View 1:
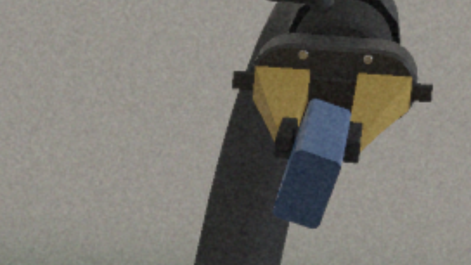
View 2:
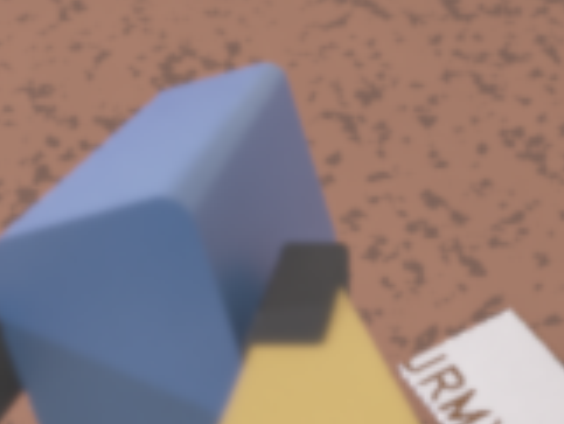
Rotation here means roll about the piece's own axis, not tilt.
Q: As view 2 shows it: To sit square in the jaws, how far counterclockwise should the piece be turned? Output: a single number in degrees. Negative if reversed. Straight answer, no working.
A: -15.7
